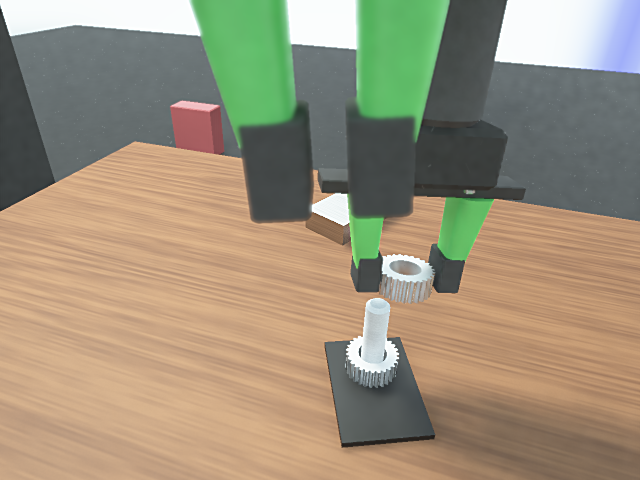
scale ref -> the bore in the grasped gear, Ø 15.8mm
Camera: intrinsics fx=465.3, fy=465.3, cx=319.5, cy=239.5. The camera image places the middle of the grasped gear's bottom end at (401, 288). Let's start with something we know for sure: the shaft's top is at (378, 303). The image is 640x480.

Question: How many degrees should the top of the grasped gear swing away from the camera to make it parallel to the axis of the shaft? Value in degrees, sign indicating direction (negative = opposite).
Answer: -8
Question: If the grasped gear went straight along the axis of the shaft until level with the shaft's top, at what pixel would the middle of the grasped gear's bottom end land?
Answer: (399, 302)
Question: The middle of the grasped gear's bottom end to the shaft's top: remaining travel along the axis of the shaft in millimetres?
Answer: 9.4 mm
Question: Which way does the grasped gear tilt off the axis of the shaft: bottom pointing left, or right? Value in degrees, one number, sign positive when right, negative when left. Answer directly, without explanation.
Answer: -1
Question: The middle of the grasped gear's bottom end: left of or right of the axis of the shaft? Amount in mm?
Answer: 10.6 mm right
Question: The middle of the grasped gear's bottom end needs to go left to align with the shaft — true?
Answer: Yes
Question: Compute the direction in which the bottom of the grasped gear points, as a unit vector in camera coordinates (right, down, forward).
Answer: [-0.07, 0.91, 0.42]
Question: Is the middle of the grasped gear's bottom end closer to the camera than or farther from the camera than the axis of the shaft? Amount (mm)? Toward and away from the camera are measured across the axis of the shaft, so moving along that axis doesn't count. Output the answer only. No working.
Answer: 3.0 mm farther
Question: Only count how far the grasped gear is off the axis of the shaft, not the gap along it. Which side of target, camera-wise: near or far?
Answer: Far.
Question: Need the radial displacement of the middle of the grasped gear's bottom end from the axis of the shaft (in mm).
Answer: 11.0
